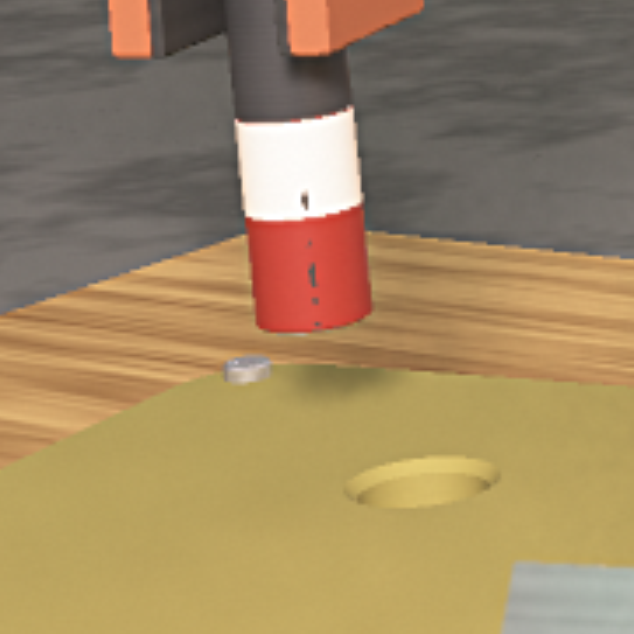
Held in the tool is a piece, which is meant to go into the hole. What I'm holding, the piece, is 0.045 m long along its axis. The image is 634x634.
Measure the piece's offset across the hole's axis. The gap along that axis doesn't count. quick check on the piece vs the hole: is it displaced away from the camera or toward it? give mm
away from the camera, 3.6 mm

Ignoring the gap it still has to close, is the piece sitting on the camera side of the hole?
No

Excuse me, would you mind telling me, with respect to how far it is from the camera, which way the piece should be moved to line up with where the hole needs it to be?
Nearer the camera

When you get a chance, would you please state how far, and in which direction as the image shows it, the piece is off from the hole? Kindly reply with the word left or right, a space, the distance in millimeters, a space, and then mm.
left 8.4 mm

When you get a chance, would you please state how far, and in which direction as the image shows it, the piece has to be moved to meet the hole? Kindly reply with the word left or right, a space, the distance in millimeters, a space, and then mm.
right 8.4 mm
